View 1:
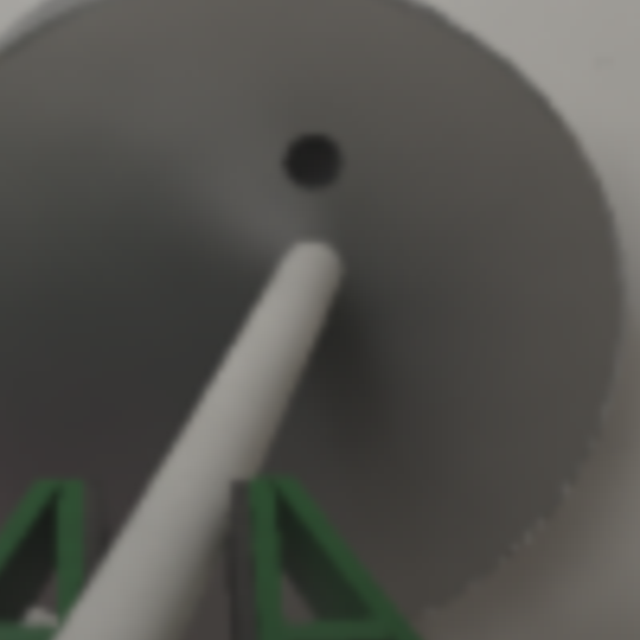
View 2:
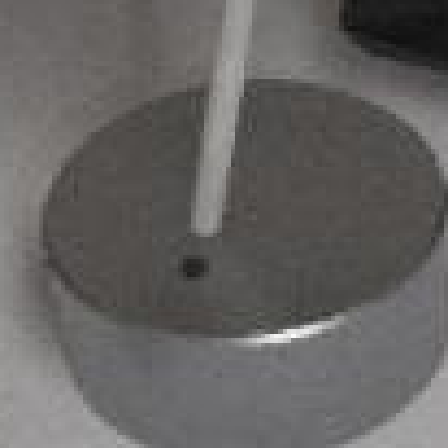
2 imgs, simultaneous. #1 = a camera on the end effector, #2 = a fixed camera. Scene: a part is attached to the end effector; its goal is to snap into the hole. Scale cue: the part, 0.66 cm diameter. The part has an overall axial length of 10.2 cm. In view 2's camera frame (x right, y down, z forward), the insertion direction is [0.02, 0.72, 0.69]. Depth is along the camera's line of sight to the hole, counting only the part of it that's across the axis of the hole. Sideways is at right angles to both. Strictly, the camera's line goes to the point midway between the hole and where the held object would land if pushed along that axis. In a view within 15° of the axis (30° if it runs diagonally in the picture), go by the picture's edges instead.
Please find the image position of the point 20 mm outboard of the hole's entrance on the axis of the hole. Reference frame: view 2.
(184, 194)
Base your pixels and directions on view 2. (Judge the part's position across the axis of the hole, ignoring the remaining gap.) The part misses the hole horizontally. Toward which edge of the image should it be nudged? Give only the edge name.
left
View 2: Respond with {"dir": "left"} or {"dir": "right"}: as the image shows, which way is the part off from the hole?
{"dir": "right"}
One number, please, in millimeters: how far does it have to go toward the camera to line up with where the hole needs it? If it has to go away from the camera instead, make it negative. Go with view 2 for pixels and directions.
+12.3 mm
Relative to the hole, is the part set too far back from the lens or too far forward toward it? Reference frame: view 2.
Too far back from the lens, 12.3 mm.
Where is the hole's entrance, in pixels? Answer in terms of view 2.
(194, 267)
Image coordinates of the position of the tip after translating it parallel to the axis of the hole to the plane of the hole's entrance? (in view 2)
(205, 227)
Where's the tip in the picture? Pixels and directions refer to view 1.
(312, 269)
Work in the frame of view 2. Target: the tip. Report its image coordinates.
(205, 224)
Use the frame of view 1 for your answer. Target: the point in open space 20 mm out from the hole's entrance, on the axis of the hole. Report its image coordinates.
(332, 202)
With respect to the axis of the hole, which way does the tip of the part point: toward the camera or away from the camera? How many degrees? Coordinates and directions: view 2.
Away, 3.6°
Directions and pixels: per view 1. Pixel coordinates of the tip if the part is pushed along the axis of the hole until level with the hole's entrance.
(311, 267)
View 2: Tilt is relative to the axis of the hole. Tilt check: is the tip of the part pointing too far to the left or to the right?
left
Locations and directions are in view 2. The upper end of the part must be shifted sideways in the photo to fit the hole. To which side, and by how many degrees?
Left, 11.9°
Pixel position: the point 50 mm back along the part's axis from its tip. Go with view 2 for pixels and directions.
(232, 42)
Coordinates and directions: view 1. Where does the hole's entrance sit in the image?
(313, 161)
